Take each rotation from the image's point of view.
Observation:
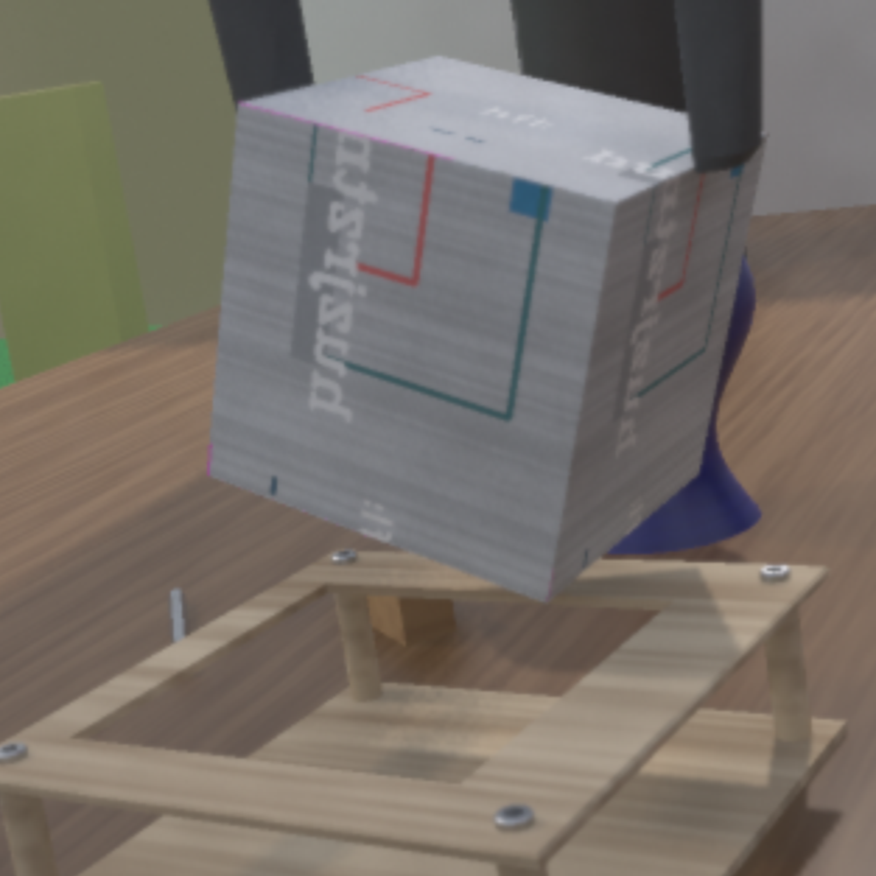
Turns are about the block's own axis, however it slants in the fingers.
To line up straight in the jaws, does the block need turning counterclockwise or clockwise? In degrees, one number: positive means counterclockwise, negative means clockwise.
5
